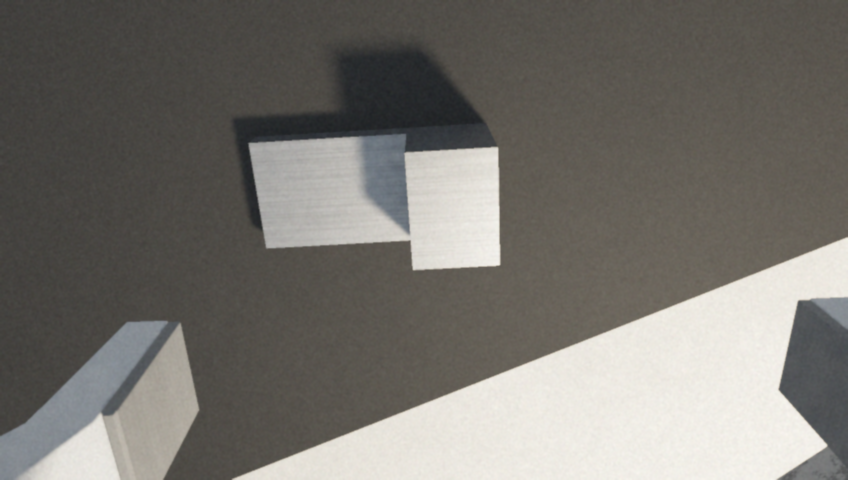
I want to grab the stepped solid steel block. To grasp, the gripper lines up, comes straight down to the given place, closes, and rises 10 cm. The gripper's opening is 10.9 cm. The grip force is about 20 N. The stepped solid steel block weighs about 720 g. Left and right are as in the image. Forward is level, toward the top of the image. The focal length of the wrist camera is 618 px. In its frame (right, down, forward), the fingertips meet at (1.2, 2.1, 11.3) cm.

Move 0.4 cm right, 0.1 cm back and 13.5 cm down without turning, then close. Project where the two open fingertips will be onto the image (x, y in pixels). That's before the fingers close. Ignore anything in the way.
(319, 168) and (602, 157)

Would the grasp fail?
No
